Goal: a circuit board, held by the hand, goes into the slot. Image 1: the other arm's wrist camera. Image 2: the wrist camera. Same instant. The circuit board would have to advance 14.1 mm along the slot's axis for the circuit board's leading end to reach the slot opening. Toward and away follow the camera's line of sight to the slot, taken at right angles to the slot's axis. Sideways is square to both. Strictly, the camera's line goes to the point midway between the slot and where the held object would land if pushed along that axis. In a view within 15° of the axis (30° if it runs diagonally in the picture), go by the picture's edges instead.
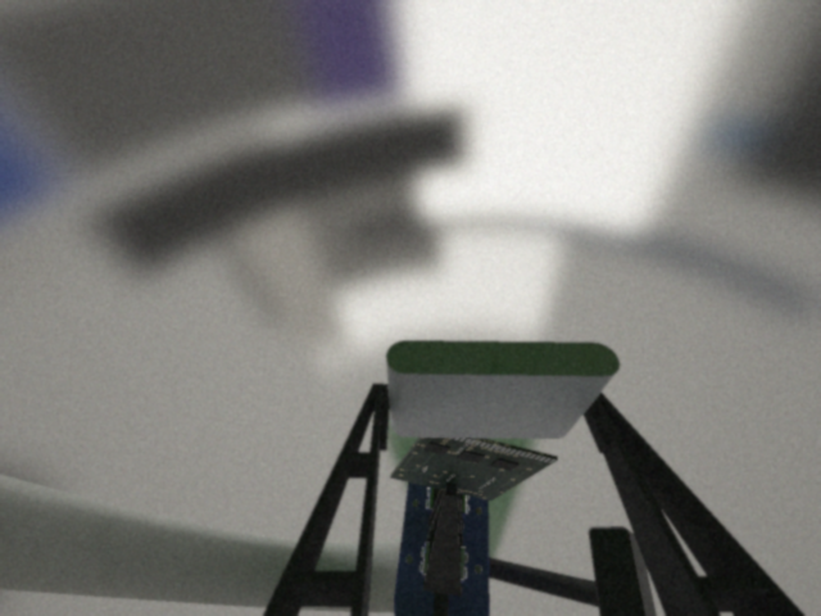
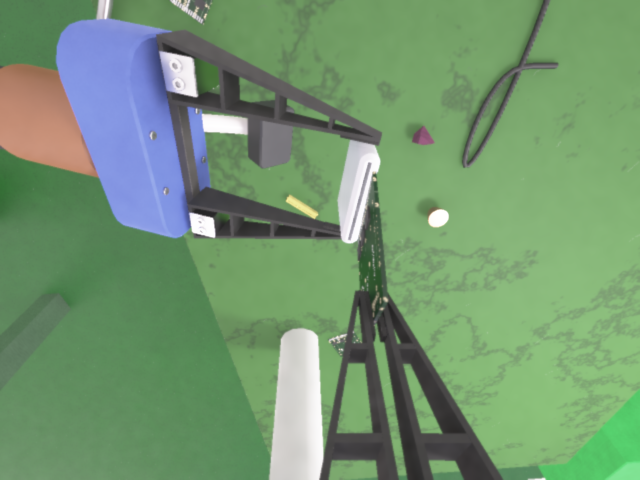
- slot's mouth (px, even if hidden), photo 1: (479, 426)
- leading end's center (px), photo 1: (494, 442)
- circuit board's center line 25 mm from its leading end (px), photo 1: (468, 464)
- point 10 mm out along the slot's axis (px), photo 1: (475, 438)
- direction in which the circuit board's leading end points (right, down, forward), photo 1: [0.27, -0.63, -0.73]
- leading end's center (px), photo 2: (365, 209)
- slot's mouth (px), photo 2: (358, 205)
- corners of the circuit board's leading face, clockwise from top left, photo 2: (372, 171), (375, 171), (360, 237), (357, 237)
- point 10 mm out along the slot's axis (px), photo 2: (360, 216)
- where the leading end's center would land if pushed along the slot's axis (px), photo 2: (362, 193)
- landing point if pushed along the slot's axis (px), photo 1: (501, 426)
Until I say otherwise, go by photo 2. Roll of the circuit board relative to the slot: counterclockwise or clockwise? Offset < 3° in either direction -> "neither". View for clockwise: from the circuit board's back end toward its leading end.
counterclockwise
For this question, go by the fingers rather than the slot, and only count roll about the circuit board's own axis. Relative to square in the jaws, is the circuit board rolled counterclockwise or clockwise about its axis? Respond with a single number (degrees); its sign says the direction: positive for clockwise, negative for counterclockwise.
0
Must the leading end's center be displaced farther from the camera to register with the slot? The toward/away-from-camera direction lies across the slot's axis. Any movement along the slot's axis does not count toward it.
yes
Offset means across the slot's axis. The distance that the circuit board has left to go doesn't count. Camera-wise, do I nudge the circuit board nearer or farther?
farther
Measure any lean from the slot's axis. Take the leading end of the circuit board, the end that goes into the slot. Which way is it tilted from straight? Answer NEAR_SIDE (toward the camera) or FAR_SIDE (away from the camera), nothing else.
NEAR_SIDE
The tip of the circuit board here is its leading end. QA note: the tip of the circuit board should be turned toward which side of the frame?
Left
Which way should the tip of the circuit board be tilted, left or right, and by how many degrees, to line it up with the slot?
Left, 7 degrees
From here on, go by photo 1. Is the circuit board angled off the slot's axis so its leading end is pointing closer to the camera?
no
